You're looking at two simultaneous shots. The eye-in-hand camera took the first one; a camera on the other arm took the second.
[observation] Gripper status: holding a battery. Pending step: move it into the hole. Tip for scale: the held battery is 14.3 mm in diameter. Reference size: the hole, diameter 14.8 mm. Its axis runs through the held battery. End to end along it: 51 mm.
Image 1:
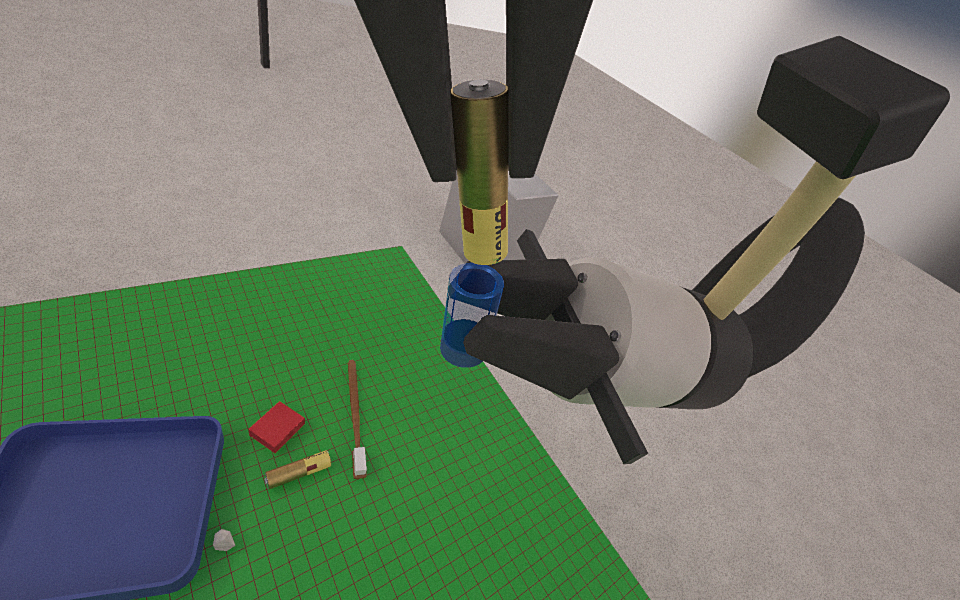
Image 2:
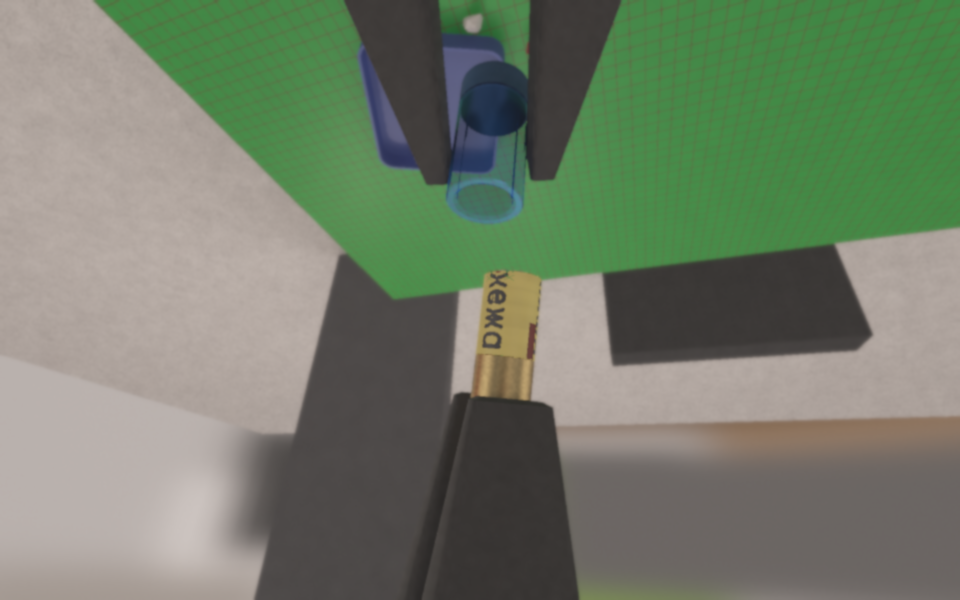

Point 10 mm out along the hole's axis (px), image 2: [481, 236]
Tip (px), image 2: [513, 277]
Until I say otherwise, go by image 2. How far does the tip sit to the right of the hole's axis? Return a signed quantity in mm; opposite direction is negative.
9
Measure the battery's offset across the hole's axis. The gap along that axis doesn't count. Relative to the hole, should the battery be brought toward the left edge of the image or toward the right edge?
It should be brought toward the left edge.
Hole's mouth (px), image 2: [484, 203]
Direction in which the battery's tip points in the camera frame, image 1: [0.04, 0.72, 0.69]
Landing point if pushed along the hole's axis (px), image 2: [517, 210]
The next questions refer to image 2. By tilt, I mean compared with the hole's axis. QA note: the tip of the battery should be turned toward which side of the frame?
Left
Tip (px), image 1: [485, 251]
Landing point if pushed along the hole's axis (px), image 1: [477, 296]
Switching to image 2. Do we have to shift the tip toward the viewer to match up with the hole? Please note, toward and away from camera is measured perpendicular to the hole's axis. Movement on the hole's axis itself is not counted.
Yes
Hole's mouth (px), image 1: [476, 279]
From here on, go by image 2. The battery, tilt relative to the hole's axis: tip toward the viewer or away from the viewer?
Toward
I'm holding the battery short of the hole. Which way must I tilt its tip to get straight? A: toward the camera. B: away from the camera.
B
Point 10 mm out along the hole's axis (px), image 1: [480, 257]
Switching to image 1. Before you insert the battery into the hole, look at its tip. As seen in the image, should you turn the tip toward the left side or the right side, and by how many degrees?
The left side, 10.7 degrees
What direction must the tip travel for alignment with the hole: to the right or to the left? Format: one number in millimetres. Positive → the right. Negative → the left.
-1
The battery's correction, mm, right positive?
-1 mm
